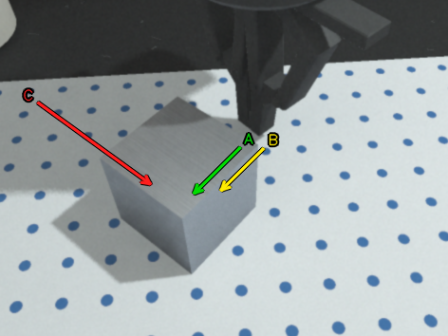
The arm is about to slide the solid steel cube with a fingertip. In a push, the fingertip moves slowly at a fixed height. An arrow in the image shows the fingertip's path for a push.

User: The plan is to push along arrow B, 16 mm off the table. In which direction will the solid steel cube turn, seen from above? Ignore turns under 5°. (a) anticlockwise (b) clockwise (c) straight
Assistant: b
